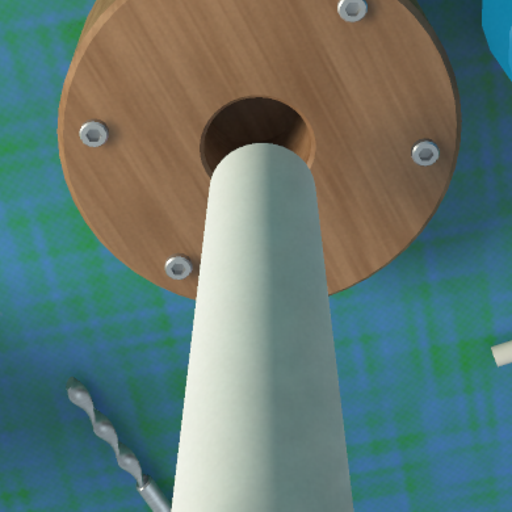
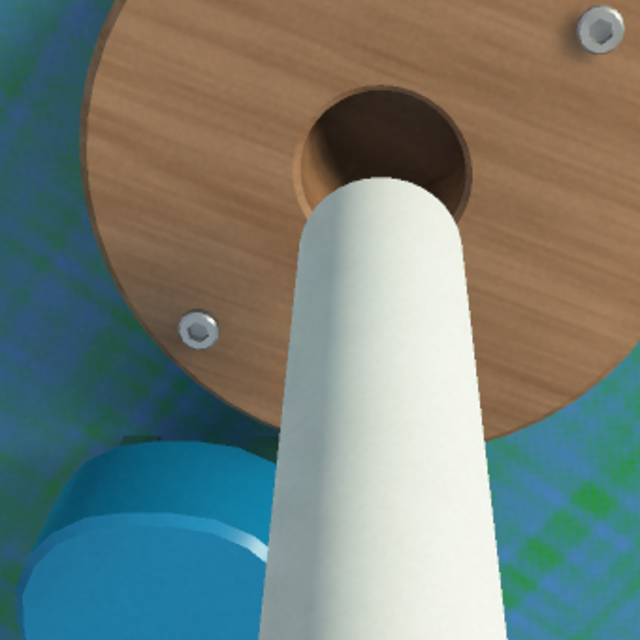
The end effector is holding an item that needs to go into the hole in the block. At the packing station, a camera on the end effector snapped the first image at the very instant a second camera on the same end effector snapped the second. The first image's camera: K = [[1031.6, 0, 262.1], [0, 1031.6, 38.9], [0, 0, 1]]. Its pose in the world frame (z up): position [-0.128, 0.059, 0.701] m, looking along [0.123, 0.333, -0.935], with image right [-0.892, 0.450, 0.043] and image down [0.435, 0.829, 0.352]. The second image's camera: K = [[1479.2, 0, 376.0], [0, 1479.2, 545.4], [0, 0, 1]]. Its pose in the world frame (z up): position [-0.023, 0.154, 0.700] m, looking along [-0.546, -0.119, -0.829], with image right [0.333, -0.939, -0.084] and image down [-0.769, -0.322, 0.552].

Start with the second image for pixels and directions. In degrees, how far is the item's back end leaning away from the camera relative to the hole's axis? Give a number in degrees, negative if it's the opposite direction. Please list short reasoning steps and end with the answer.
If it were straight, the item would be seen about 23° from end-on
It's seen about 24° from end-on
Its back end leans 24 - 23 = 1° away from the camera, so its leading end points toward the camera
Final answer: 1
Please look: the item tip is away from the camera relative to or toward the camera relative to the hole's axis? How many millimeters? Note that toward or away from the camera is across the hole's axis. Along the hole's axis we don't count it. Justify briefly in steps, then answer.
The second image: leading end at [380, 255], hole at [382, 175]
The first image: leading end at [262, 192], hole at [257, 148]
Let g be the gap along the axis, d the offset away from the second image's camera, and s the offset to the right in the second image
s ≈ 2.0 mm
In the second image it looks 9.0 mm out along the axis: 0.34 g + 0.94 d - 0.01 s = 9.0
In the first image it looks 8.0 mm out along the axis: 0.45 g - 0.45 d - 0.77 s = 8.0
Solving: g = 22.6 mm, d = 1.4 mm
Final answer: Away, 1.4 mm
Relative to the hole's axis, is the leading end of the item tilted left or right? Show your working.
Leading end at [380, 255]
50 mm back along its center line: [381, 484]
If it were straight, that would be at [335, 470]
The difference has a component of 48.3 px right
At about 11.01 px/mm, that's 48.3 / 11.01 = 4.4 mm
Its back end leans asin(4.4 / 50) = 5° that way, so its leading end points left
Final answer: Left
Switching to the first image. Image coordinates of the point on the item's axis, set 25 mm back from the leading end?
[262, 259]
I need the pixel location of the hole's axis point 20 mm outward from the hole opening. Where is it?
[261, 197]
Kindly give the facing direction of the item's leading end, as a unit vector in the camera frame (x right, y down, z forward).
[0.00, -0.28, 0.96]
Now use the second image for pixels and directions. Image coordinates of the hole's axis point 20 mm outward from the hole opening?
[368, 233]
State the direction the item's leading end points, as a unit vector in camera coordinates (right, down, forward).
[0.00, -0.58, 0.82]
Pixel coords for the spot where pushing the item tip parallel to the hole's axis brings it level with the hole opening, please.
[394, 188]
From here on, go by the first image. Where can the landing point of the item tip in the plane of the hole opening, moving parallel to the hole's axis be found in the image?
[257, 137]
